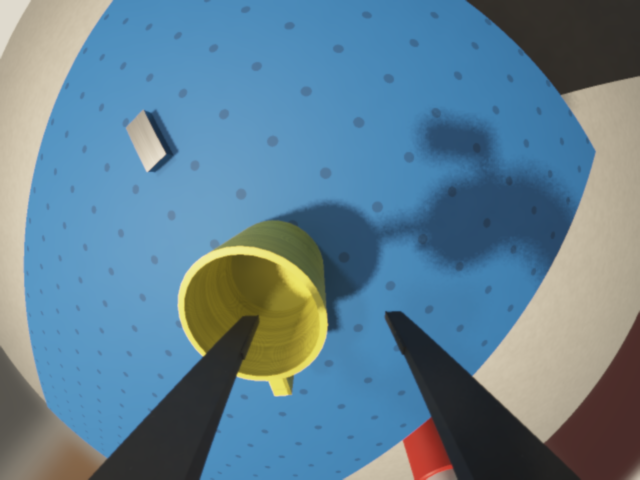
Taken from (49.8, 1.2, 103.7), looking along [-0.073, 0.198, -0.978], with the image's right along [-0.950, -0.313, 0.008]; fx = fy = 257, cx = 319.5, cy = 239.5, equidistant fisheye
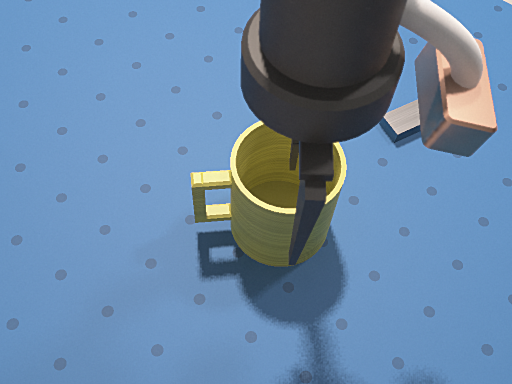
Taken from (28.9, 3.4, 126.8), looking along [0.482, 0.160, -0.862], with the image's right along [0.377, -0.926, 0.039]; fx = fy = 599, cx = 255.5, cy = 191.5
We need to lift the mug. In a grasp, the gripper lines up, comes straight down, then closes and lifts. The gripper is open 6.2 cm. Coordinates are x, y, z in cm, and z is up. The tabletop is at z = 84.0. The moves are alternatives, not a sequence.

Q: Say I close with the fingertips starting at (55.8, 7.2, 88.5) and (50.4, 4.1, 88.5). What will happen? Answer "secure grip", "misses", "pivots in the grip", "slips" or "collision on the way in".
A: slips

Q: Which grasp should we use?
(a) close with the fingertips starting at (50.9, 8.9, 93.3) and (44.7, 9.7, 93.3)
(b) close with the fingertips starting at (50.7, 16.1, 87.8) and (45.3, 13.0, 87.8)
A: (b)

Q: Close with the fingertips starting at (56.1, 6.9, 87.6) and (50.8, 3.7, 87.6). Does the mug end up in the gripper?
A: No

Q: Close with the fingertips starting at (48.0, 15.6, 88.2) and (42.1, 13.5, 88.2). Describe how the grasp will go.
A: The fingers miss it, and close on air.

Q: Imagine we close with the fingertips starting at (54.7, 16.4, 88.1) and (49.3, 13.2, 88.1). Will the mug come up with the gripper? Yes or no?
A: No

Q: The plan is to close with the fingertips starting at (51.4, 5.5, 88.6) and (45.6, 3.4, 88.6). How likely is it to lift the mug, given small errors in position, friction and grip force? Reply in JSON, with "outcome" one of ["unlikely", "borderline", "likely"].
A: {"outcome": "borderline"}
